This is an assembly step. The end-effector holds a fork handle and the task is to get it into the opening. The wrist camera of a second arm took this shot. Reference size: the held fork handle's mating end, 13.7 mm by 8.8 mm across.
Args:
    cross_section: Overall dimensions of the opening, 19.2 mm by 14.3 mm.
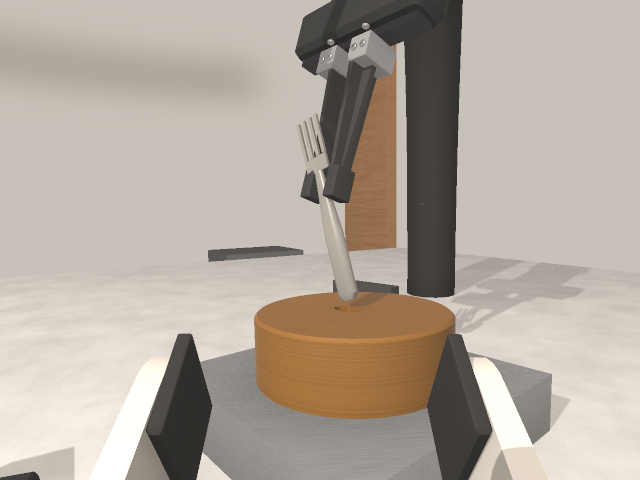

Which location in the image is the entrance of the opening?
x=347, y=308
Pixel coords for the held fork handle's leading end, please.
x=349, y=300
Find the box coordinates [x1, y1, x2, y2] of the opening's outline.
[334, 305, 361, 312]
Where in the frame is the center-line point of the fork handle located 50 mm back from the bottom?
x=331, y=225
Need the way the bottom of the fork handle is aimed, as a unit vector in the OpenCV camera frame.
[0.23, 0.96, -0.14]
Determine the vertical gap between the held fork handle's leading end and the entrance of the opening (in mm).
5.3 mm
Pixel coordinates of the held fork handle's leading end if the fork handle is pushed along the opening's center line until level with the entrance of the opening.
x=349, y=308
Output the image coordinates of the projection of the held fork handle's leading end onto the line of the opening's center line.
x=347, y=300
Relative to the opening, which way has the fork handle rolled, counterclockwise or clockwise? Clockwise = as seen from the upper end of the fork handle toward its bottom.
counterclockwise
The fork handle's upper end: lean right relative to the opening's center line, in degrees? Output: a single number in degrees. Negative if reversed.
-13
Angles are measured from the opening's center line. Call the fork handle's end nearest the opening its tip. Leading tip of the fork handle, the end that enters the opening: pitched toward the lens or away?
Toward the lens
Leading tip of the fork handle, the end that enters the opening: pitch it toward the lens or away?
Away
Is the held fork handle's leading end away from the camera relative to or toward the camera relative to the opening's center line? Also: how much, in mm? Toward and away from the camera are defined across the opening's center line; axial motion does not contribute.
Can't tell exactly from this view: somewhere between 8.0 mm toward and 4.0 mm away. I'd look again from closer, or from another side.
